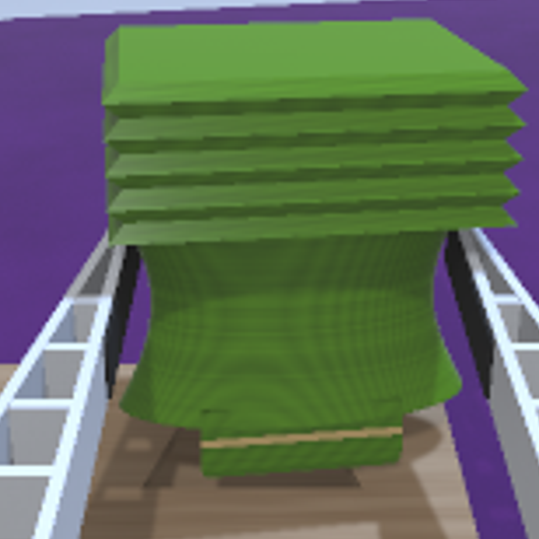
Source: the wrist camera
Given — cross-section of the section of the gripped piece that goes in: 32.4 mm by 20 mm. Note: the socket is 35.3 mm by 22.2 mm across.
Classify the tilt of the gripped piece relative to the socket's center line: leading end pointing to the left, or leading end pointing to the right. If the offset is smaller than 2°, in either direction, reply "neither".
neither

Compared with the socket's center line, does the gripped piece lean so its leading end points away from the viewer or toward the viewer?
toward

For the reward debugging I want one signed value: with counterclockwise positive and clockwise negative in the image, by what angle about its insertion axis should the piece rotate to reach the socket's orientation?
-7°

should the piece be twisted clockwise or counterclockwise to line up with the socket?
clockwise

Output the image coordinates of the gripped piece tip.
[293, 438]

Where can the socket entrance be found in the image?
[252, 445]

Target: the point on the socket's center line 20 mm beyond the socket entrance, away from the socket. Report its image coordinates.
[252, 342]

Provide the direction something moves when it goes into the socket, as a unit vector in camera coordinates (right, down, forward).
[0.00, 0.94, 0.34]

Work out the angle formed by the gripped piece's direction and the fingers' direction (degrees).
97

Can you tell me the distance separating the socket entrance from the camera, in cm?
19.3 cm

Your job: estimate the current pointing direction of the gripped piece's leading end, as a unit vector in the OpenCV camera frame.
[0.00, 0.96, 0.28]

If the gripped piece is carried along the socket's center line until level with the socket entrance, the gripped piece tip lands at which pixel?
[293, 445]
